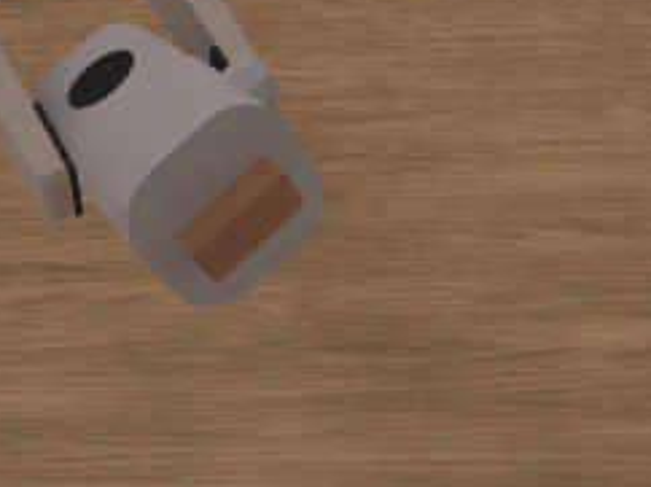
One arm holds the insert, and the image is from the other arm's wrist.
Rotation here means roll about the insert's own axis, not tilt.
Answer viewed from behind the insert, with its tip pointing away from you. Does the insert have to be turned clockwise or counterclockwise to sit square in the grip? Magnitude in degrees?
Counterclockwise, 24°
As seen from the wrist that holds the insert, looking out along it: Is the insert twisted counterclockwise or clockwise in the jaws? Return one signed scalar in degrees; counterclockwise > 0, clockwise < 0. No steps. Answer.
-24
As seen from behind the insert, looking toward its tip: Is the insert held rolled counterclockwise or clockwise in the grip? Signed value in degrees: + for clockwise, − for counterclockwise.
24
